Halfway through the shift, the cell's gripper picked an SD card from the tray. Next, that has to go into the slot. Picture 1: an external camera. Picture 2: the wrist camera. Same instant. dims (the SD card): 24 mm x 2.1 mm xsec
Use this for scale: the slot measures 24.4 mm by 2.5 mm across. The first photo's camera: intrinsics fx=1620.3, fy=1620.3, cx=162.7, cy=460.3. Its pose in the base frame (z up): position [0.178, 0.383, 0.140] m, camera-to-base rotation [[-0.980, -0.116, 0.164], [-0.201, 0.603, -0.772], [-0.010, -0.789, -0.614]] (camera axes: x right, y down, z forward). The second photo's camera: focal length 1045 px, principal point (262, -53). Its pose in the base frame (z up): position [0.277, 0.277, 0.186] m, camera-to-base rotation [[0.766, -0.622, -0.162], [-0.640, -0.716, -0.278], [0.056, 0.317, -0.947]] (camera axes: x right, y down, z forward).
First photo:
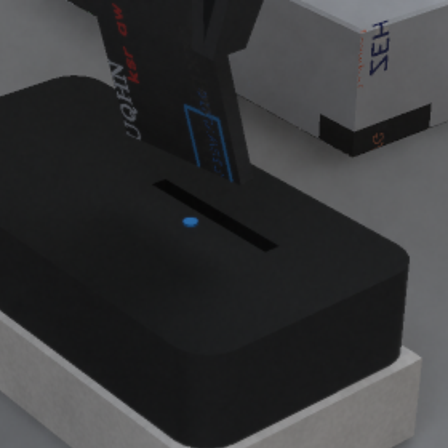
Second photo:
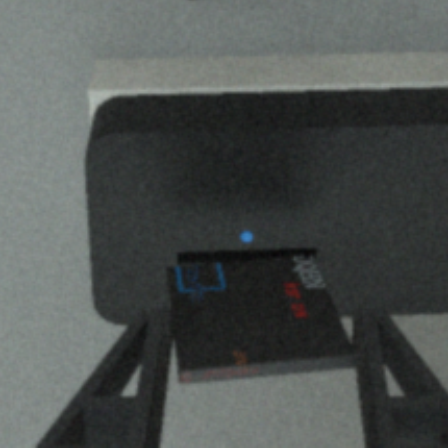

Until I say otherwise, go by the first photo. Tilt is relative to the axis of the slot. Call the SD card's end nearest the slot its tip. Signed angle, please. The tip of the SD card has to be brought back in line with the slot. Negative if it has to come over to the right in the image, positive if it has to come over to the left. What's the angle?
12°
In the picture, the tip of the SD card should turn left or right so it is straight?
left
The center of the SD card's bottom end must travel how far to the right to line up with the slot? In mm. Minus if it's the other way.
3.4
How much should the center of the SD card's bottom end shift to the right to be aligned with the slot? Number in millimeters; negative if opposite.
3.4
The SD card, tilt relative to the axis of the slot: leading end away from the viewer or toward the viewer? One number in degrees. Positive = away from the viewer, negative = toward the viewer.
3
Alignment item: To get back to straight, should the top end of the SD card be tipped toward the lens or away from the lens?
The top end should be tipped 3° away from the lens.
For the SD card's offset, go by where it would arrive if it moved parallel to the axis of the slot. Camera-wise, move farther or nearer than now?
Farther
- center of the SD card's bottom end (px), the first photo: (188, 156)
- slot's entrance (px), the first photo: (213, 214)
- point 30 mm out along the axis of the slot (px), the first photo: (215, 4)
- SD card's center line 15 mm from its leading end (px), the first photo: (164, 53)
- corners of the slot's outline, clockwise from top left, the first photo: (151, 184), (165, 178), (279, 246), (265, 252)
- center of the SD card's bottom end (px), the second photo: (239, 267)
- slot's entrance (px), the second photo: (246, 255)
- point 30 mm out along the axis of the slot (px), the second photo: (255, 376)
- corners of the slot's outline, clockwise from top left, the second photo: (176, 251), (316, 247), (316, 259), (177, 264)
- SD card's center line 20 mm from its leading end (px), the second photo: (256, 326)
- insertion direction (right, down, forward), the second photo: [-0.06, -0.32, 0.95]
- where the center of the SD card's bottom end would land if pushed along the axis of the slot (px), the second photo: (237, 227)
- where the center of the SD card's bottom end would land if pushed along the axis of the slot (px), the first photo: (188, 232)
